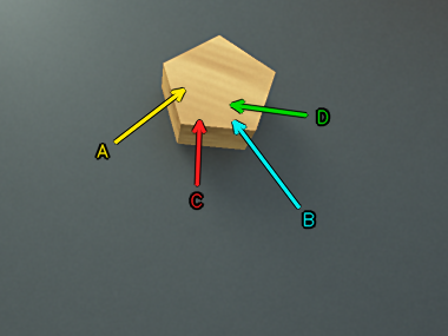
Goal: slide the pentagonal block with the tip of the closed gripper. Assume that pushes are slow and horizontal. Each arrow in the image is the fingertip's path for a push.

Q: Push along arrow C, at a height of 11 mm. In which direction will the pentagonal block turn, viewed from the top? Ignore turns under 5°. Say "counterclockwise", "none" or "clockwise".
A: clockwise

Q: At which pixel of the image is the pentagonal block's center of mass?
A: [215, 95]

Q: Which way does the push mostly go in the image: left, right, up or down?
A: up
